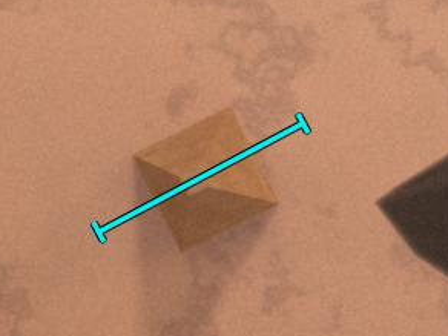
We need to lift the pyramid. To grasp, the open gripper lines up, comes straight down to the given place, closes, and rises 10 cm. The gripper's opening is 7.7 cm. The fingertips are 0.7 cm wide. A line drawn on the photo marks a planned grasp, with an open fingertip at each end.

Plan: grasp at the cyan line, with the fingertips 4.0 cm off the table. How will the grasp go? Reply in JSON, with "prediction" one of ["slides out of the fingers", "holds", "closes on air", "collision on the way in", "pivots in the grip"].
{"prediction": "holds"}
